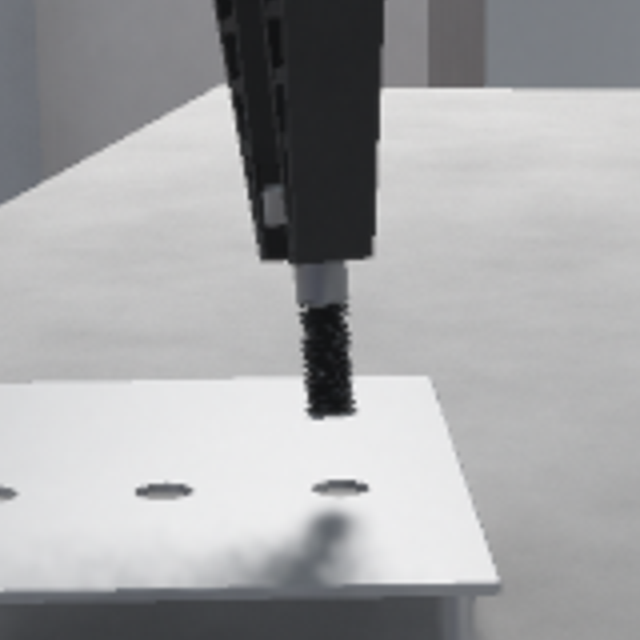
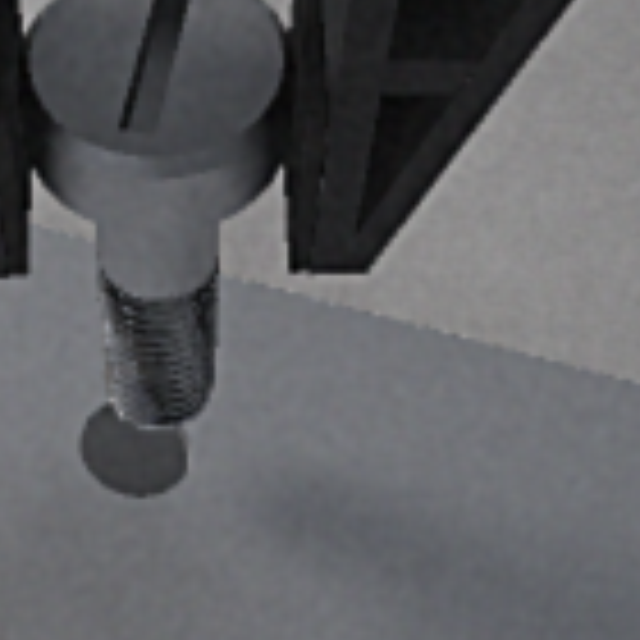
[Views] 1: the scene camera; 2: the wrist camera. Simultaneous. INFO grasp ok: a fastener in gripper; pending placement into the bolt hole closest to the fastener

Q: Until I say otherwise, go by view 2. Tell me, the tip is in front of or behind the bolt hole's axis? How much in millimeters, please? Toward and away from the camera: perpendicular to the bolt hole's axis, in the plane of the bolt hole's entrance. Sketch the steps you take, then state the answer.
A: View 2: tip at (159, 385), bolt hole at (135, 447)
View 1: tip at (331, 415), bolt hole at (340, 488)
Let g be the gap along the axis, d the offset away from view 2's camera, and s the offset to the right in view 2
s ≈ 0.3 mm
In view 2 it looks 4.8 mm out along the axis: 0.52 g + 0.85 d = 4.8
In view 1 it looks 10.7 mm out along the axis: 0.96 g - 0.29 s = 10.7
Solving: g = 11.2 mm, d = -1.2 mm
Answer: 1.2 mm in front

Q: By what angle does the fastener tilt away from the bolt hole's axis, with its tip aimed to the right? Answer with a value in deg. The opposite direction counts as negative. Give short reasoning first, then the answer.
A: Tip at (159, 385)
30 mm back along its center line: (156, 110)
If it were straight, that would be at (246, 103)
The difference has a component of 83.3 px to the left
At about 17.79 px/mm, that's 83.3 / 17.79 = 4.7 mm
Its upper end leans asin(4.7 / 30) = 9° that way, so its tip points to the right
Answer: +9
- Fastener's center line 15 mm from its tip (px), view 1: (324, 314)
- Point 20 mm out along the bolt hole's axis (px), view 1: (340, 358)
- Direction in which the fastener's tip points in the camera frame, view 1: [0.08, 0.99, 0.14]
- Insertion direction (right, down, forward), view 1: [0.02, 0.96, 0.29]
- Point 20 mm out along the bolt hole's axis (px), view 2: (180, 301)
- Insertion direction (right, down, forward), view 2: [-0.15, 0.47, 0.87]
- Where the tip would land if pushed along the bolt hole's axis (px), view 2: (135, 462)
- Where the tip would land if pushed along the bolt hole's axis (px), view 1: (332, 488)
